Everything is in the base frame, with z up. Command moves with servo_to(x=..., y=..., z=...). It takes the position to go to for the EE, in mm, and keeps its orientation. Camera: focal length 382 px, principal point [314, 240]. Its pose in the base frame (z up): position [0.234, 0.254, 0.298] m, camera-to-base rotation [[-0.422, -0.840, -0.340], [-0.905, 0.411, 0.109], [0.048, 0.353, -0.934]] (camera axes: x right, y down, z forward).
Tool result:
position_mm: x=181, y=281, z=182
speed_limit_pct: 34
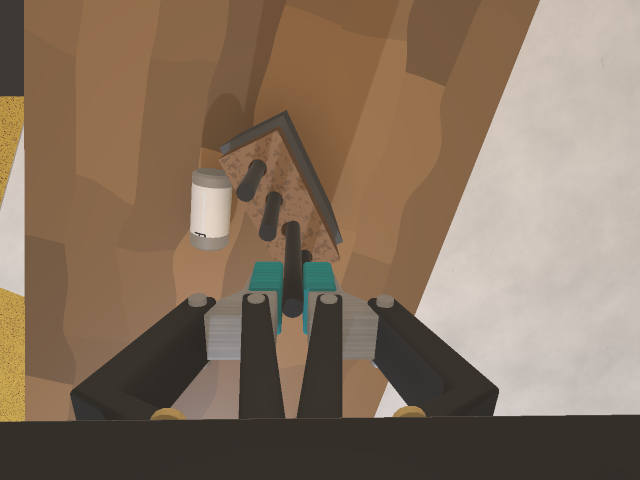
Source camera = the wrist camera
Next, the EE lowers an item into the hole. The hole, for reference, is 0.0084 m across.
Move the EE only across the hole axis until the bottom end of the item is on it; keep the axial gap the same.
servo_to(x=178, y=285, z=182)
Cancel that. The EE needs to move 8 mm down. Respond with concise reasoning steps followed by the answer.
Now at x=181, y=281, z=182
Move by x=0, y=0, z=-8
x: 181 + 0 = 181
y: 281 + 0 = 281
z: 182 - 8 = 174
Final answer: servo_to(x=181, y=281, z=174)
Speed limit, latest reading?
34%
